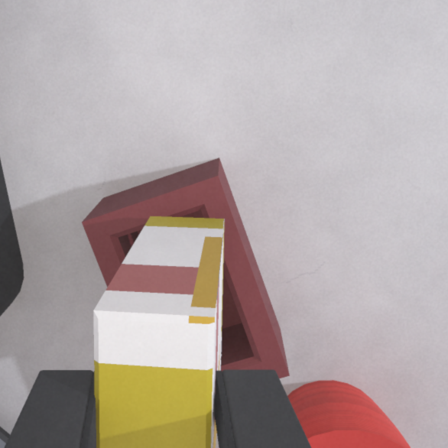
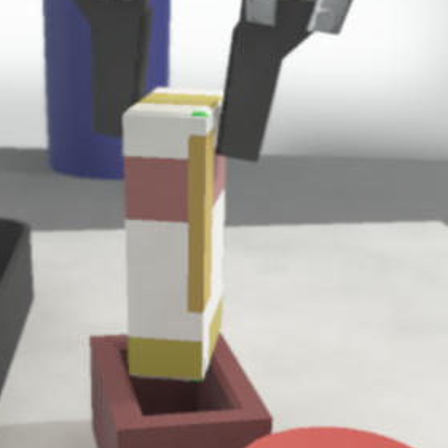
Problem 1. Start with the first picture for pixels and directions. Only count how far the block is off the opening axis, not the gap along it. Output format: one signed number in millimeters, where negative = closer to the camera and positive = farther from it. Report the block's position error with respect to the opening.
-4.9
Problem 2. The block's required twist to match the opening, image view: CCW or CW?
CCW
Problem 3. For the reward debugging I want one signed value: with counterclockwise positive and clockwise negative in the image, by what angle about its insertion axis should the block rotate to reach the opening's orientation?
21°
